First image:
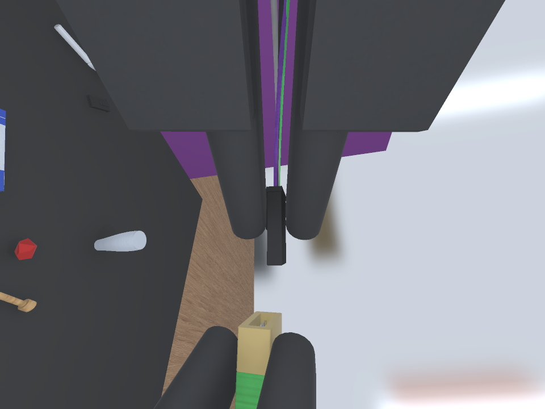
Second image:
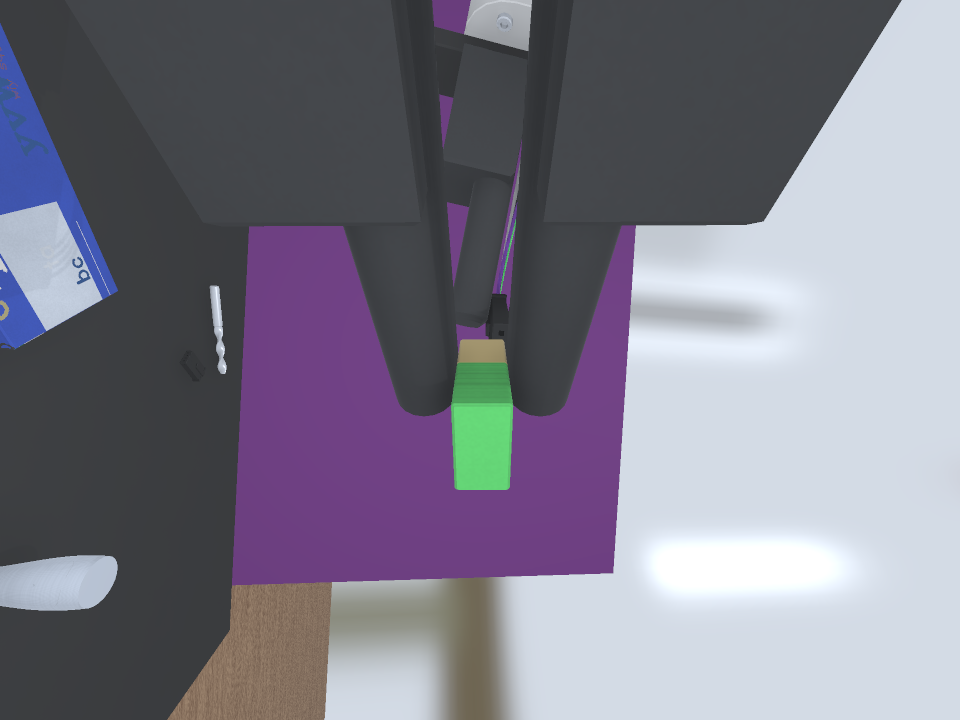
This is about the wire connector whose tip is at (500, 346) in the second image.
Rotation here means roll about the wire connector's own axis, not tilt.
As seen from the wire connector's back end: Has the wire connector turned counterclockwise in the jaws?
No

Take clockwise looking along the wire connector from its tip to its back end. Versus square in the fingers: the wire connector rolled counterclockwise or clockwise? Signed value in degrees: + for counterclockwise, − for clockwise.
8.5

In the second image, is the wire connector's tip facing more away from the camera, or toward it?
Toward
